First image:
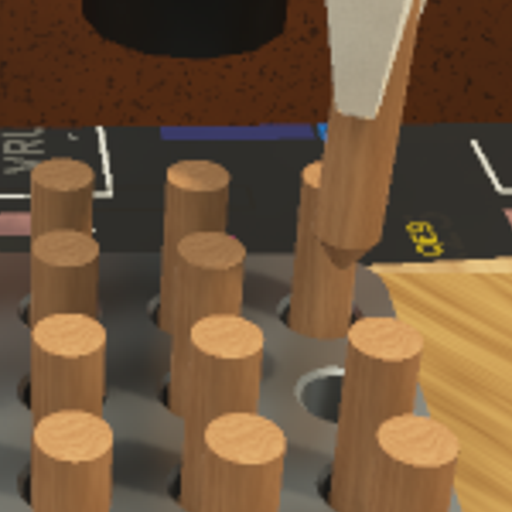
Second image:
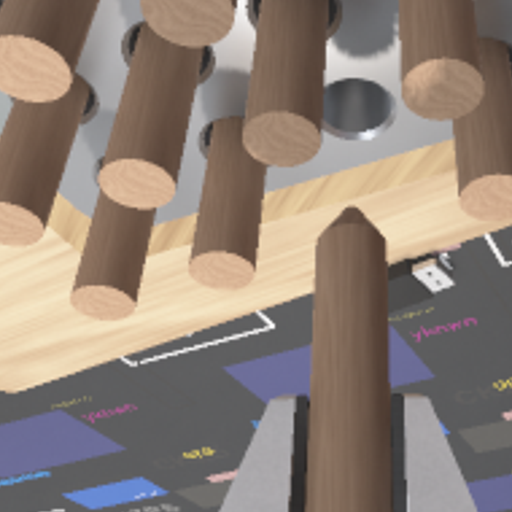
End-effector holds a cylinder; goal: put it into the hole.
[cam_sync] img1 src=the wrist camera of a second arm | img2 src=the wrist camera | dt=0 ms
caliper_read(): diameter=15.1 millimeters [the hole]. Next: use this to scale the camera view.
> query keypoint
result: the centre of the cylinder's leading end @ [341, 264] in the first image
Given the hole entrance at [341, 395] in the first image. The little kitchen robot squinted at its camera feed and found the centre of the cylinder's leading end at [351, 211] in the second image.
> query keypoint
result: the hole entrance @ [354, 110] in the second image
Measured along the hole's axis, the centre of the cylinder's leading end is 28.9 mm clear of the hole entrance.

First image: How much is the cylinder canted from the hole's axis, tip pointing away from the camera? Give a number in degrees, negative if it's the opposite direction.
0
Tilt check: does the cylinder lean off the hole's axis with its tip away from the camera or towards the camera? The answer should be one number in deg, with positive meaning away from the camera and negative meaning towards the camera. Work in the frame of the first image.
0
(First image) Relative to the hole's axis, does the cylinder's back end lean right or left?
right
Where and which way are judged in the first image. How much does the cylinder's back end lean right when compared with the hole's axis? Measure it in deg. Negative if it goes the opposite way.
2
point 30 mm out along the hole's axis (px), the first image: [356, 262]
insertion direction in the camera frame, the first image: [0.01, 0.89, 0.46]
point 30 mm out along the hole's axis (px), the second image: [352, 225]
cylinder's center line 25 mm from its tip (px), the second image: [350, 335]
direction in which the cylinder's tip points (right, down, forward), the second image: [-0.03, -0.79, 0.62]
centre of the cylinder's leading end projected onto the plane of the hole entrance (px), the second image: [354, 100]
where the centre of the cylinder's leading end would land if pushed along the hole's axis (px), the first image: [327, 391]
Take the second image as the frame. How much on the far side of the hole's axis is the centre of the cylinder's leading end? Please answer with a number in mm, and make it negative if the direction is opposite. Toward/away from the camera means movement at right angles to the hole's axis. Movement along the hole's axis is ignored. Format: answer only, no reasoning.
-3
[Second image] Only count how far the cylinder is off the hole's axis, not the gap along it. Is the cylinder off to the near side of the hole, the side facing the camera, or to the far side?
near
